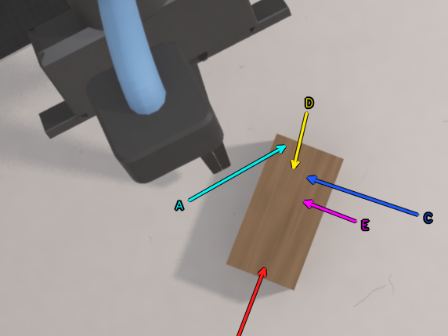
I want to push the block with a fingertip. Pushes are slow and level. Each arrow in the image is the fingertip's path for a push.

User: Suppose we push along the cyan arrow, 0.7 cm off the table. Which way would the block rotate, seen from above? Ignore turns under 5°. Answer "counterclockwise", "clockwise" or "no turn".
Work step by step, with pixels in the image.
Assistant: The push goes from [189, 200] to [284, 146].
In the image, it goes mostly right.
The center of mass is at [285, 212].
The push's line passes above the center of mass.
Pushing right, above the center of mass, turns it clockwise.
Answer: clockwise
